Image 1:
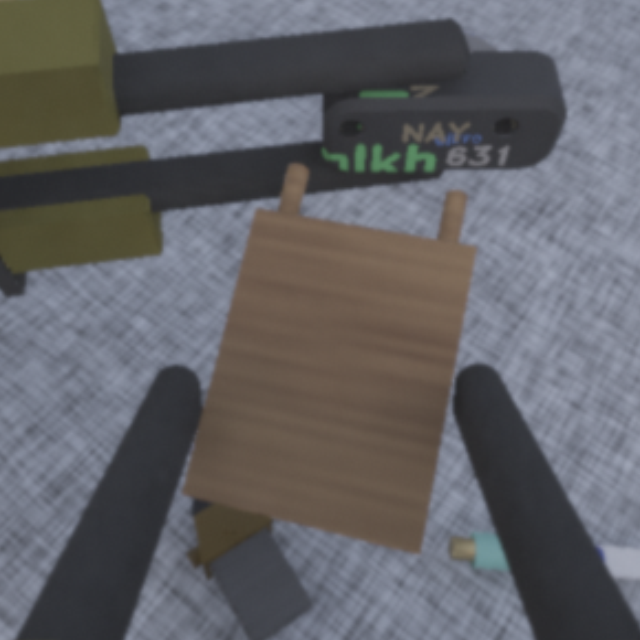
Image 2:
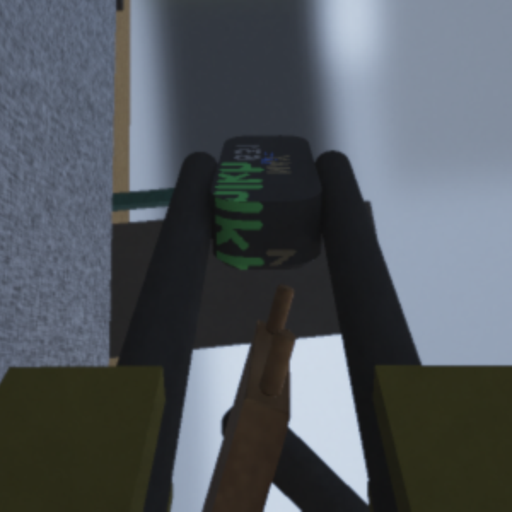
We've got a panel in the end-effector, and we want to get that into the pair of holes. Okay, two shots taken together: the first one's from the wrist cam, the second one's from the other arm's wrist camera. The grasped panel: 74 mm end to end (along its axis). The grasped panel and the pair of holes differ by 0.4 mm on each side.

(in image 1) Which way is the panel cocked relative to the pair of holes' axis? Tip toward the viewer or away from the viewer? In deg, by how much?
toward, 15.5°
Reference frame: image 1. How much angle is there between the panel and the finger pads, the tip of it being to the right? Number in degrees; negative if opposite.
13.1
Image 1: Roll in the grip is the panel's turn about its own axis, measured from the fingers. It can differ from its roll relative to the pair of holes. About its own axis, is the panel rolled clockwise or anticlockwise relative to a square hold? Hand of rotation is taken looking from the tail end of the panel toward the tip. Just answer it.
anticlockwise
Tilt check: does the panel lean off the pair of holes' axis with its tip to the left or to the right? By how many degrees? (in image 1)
right, 15.4°
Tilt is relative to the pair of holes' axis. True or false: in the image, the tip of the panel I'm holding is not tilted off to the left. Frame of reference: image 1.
True
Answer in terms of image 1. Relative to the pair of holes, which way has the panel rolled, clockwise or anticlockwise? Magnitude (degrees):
anticlockwise, 4.0°
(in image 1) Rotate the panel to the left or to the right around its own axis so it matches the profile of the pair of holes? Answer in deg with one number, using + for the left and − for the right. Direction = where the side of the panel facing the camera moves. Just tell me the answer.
-4.0
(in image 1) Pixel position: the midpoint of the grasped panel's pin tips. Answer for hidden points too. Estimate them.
(376, 179)
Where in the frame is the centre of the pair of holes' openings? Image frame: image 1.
(427, 128)
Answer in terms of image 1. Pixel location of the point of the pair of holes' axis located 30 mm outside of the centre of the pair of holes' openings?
(439, 235)
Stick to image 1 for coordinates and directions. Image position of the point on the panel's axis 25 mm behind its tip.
(352, 286)
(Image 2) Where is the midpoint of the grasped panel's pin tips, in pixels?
(286, 306)
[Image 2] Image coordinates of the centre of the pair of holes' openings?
(284, 227)
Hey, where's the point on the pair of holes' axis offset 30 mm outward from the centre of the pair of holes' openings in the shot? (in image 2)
(284, 332)
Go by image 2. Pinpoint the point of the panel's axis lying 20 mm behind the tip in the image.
(262, 387)
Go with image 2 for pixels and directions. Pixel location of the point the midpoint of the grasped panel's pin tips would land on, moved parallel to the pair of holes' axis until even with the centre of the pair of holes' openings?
(286, 249)
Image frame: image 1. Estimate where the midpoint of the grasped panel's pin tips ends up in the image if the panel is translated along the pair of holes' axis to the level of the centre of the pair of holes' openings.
(373, 129)
